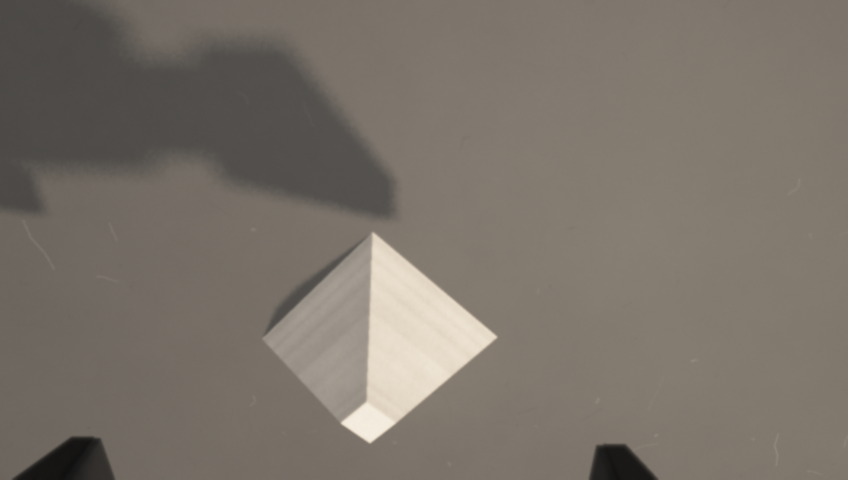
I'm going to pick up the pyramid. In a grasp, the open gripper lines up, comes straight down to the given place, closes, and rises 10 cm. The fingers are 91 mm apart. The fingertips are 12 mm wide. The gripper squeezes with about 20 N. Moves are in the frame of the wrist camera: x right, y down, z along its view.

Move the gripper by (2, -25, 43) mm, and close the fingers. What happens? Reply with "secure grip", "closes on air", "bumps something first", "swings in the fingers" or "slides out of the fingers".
closes on air

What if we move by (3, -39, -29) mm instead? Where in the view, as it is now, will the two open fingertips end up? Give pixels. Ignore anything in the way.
(5, 258) and (676, 267)
